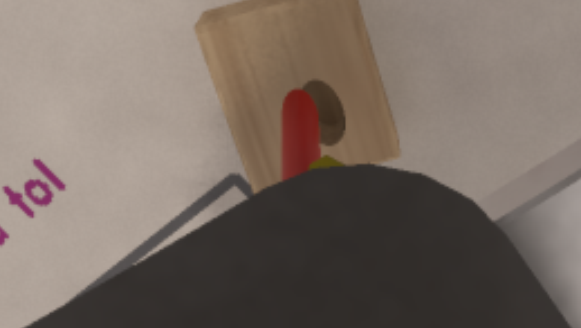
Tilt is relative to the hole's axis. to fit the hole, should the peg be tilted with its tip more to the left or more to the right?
right
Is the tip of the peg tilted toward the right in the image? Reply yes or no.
no
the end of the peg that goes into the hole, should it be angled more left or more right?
right
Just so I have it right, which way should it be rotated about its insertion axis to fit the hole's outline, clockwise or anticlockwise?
Anticlockwise
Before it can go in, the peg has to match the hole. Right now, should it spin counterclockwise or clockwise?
counterclockwise
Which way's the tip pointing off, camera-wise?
Toward the camera.
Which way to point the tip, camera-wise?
Away from the camera.
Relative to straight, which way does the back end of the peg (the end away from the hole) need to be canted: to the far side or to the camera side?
Camera side
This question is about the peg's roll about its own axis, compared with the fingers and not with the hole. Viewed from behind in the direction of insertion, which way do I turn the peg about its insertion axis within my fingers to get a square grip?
Anticlockwise
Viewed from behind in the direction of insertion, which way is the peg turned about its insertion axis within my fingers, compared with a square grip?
Clockwise
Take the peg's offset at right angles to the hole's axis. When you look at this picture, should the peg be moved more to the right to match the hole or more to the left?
right
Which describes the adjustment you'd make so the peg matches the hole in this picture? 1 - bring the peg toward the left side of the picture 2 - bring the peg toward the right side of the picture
2
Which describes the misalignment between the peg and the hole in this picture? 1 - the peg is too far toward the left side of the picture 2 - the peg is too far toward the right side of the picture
1
